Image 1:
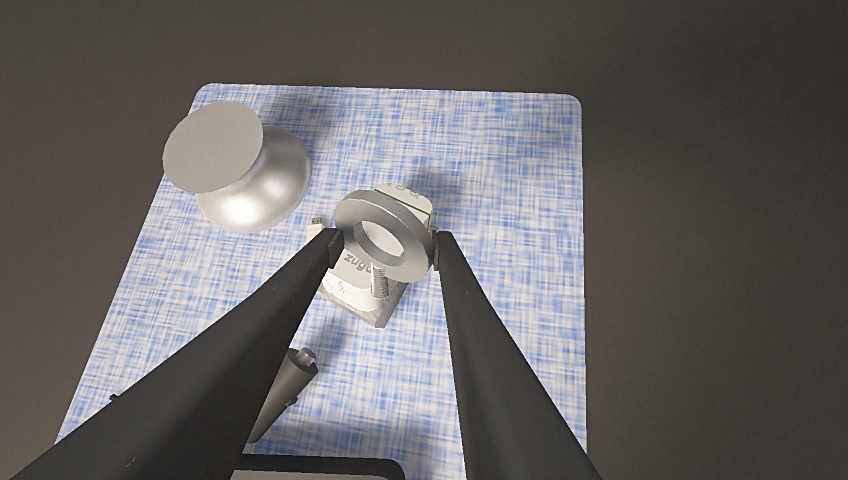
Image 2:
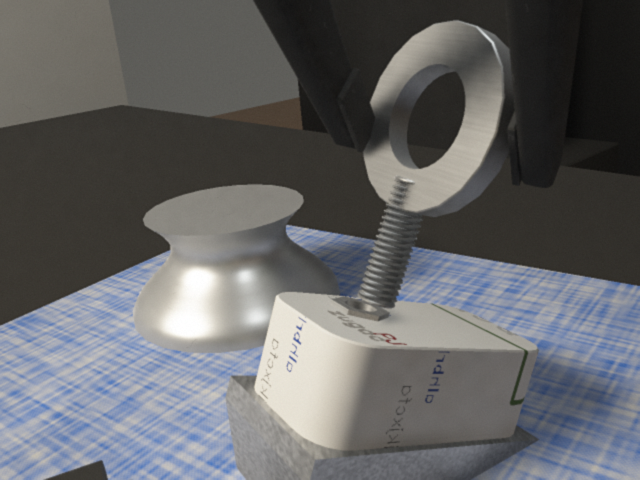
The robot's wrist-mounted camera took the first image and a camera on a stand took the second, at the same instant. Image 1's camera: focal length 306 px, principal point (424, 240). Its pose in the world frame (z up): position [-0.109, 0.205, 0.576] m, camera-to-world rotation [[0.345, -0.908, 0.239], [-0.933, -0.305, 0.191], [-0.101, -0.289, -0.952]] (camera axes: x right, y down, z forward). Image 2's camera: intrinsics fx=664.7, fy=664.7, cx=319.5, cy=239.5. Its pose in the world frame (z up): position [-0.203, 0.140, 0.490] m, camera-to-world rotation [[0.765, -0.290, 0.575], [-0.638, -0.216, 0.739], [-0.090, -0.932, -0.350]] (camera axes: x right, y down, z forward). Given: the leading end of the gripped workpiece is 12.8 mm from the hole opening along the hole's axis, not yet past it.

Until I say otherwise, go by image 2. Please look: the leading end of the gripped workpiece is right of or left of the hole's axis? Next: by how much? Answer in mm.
right, 3.7 mm
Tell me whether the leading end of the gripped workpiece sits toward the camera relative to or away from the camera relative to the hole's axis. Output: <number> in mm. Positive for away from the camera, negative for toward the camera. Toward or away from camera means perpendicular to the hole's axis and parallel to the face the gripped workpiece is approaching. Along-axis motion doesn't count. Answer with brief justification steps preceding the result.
Image 2: leading end at (375, 301), hole at (360, 305)
Image 1: leading end at (380, 291), hole at (354, 240)
Let g be the gap along the axis, d the offset away from image 2's camera, and s the offset to the right in image 2
s ≈ 3.7 mm
In image 2 it looks 2.1 mm out along the axis: 0.97 g + 0.22 d = 2.1
In image 1 it looks -28.9 mm out along the axis: 0.6 g + 0.79 d + 0.09 s = -28.9
Solving: g = 12.8 mm, d = -46.7 mm
=> -46.7
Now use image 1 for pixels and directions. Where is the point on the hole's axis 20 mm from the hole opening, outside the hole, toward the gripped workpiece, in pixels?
(350, 219)
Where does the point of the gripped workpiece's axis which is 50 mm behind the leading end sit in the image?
(383, 233)
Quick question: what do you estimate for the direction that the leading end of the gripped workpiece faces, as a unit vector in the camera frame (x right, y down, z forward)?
[-0.14, 0.59, 0.79]
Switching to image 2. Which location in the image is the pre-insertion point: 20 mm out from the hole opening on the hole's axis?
(376, 245)
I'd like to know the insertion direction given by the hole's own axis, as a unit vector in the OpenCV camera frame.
[-0.24, 0.96, 0.15]
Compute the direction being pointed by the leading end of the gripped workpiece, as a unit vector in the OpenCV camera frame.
[-0.28, 0.94, 0.16]
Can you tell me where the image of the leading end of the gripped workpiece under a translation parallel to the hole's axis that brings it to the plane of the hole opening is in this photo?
(363, 350)
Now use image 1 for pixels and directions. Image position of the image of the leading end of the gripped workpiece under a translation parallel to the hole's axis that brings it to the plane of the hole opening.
(381, 302)
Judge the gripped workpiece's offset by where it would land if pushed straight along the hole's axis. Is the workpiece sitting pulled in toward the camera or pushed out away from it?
Pulled in toward the camera, 45.3 mm.
